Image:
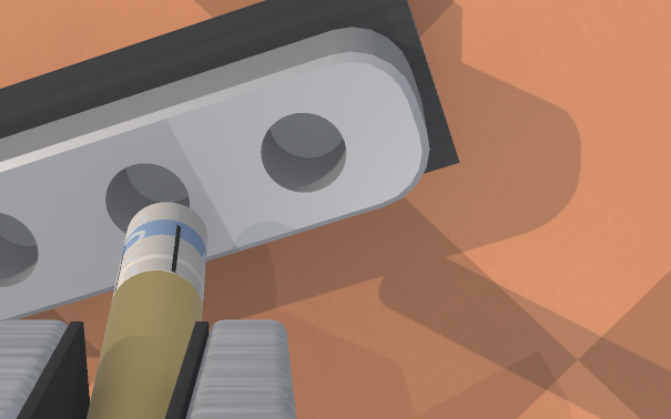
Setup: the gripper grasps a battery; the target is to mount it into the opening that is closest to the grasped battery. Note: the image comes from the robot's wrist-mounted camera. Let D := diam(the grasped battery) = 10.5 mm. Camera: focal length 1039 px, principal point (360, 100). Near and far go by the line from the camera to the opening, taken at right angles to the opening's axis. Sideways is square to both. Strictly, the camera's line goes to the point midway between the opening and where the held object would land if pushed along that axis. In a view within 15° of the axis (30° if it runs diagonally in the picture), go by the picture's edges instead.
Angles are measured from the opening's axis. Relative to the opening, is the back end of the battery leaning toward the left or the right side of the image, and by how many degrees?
Toward the right side, 6.9 degrees
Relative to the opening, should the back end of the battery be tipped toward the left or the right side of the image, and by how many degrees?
Toward the left side, 6.9 degrees
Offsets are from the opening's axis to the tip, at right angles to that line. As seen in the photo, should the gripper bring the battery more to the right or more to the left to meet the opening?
It should bring it more to the left.
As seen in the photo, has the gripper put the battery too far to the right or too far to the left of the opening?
It has put it too far to the right.
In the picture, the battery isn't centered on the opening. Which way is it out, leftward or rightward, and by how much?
Rightward, 4.2 mm
